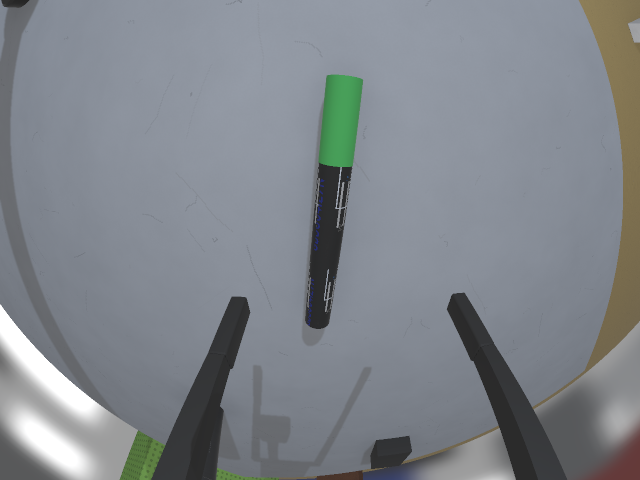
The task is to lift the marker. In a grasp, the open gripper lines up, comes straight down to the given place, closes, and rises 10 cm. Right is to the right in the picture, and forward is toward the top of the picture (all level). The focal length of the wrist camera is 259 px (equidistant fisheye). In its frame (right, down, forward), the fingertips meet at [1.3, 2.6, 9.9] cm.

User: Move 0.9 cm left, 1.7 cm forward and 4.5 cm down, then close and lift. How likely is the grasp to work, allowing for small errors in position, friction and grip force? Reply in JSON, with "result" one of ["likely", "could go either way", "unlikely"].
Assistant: {"result": "likely"}

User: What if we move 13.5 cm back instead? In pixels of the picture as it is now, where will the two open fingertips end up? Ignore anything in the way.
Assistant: [283, 427] and [389, 425]

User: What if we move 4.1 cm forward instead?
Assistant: [231, 208] and [476, 209]

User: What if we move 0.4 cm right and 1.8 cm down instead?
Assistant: [266, 278] and [442, 276]

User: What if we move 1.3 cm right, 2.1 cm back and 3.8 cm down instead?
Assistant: [292, 287] and [434, 284]

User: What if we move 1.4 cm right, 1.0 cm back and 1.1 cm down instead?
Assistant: [288, 306] and [459, 300]

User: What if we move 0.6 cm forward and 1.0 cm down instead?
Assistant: [253, 278] and [445, 276]

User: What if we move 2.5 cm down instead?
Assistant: [261, 270] and [430, 268]

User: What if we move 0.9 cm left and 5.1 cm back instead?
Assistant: [250, 371] and [404, 371]
